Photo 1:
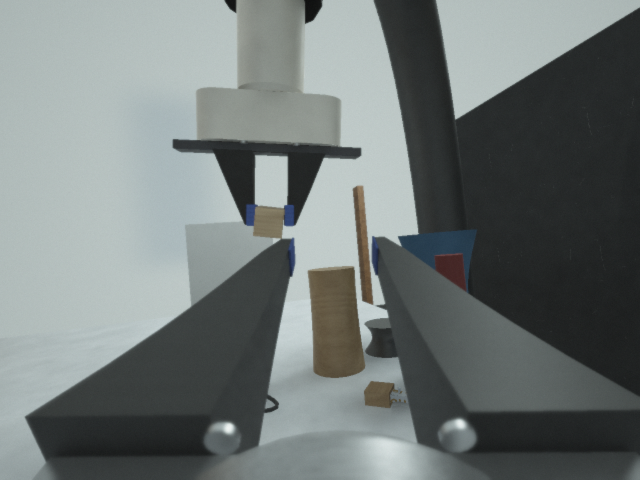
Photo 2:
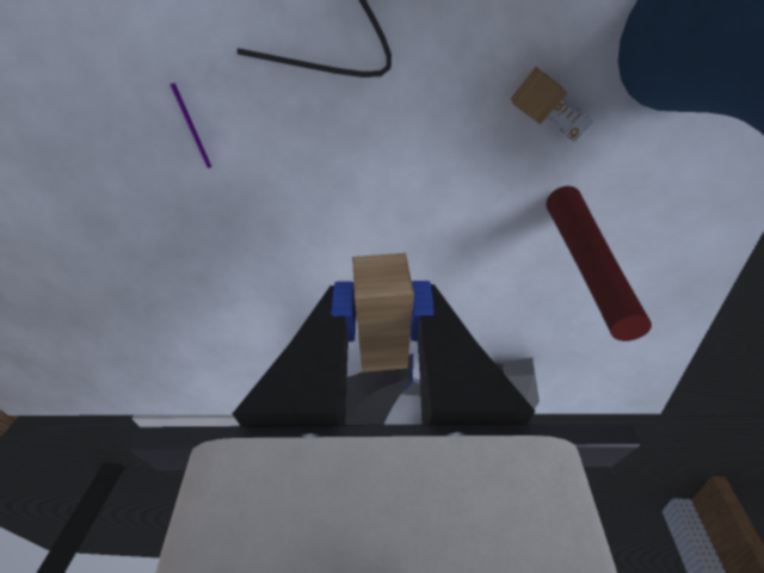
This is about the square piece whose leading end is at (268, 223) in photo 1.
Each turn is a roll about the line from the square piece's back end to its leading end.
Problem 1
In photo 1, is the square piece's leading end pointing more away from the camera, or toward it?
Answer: Toward

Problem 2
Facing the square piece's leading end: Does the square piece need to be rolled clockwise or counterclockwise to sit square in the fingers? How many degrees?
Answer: Counterclockwise, 5°
